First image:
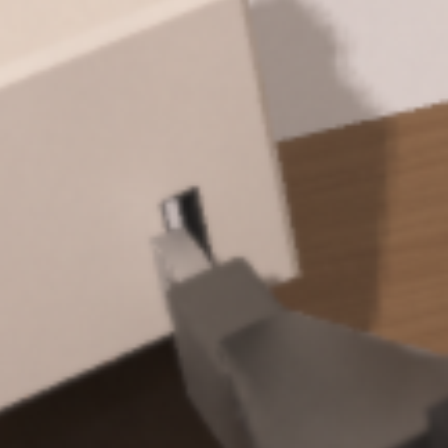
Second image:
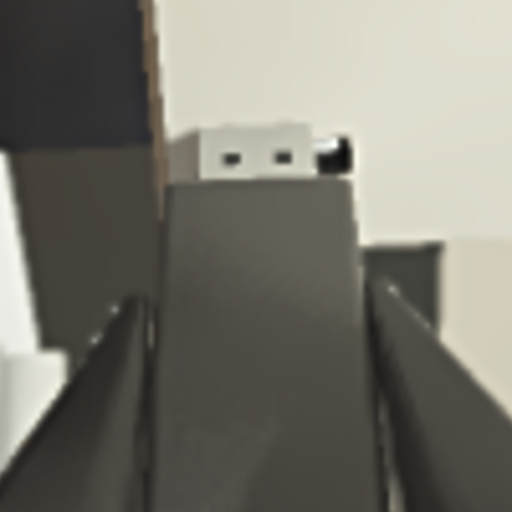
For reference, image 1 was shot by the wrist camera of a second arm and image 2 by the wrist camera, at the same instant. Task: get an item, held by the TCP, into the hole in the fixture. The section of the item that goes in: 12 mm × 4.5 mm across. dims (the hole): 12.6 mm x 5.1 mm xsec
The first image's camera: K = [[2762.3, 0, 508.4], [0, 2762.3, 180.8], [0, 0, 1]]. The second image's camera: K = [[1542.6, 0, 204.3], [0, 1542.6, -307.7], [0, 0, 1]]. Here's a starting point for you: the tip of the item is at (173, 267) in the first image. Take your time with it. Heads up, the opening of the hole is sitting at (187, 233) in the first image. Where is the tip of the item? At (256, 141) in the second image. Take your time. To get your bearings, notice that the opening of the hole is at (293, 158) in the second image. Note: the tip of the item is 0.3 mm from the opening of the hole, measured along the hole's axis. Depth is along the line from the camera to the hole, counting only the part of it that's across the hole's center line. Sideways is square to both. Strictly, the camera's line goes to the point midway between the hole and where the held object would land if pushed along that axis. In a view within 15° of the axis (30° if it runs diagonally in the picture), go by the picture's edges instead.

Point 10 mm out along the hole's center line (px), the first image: (223, 279)
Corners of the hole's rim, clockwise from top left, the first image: (159, 201), (197, 184), (214, 264), (177, 281)
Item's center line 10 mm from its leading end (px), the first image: (208, 316)
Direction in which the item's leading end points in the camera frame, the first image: [-0.49, -0.54, 0.68]
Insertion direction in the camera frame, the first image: [-0.50, -0.52, 0.69]
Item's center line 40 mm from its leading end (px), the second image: (265, 446)
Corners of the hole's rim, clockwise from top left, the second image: (233, 142), (351, 135), (352, 174), (236, 180)
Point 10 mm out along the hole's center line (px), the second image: (299, 222)
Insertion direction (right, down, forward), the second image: [-0.01, -0.38, 0.93]
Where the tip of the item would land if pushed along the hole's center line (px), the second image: (256, 140)
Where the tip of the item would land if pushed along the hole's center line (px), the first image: (172, 266)

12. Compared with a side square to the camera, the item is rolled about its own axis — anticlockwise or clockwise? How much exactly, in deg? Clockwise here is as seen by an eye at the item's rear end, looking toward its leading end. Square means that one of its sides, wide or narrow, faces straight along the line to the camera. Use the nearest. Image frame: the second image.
Anticlockwise, 1.6°

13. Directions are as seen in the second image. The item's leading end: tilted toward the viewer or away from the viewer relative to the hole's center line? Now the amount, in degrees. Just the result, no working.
Away, 1.3°

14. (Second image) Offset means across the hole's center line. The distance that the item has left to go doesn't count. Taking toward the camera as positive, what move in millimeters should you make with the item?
-2.7 mm

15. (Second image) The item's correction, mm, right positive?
3.8 mm

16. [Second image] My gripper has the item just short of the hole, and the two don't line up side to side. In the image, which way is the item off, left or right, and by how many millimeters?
Left, 3.8 mm

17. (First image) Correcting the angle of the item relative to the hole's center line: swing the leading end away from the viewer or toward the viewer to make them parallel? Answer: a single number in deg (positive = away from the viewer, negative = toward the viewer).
0.7
